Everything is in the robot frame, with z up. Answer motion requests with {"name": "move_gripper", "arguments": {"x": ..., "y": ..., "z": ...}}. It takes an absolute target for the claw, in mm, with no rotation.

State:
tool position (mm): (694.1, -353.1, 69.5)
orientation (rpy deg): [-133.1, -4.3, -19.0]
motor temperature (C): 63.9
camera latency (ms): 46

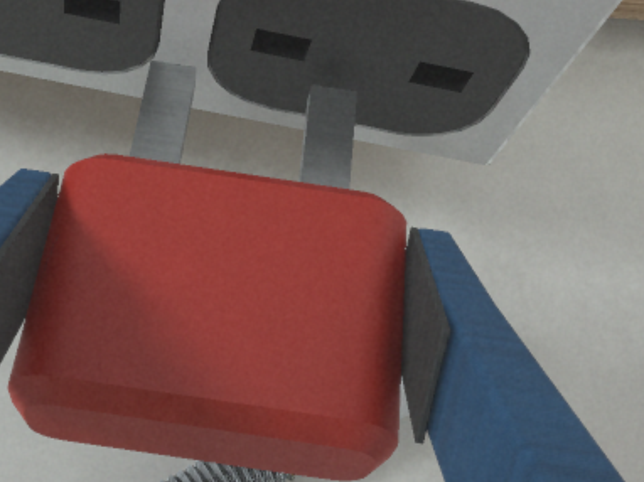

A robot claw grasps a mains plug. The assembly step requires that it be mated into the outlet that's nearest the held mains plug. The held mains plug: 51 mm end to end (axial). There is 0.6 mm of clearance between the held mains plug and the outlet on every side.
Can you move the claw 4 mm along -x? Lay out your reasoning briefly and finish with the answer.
Now at (694.1, -353.1, 69.5)
Move by (-4.0, 0.0, 0.0)
x: 694.1 - 4.0 = 690.1
y: -353.1 + 0.0 = -353.1
z: 69.5 + 0.0 = 69.5
Final answer: {"name": "move_gripper", "arguments": {"x": 690.1, "y": -353.1, "z": 69.5}}
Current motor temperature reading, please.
63.9 C
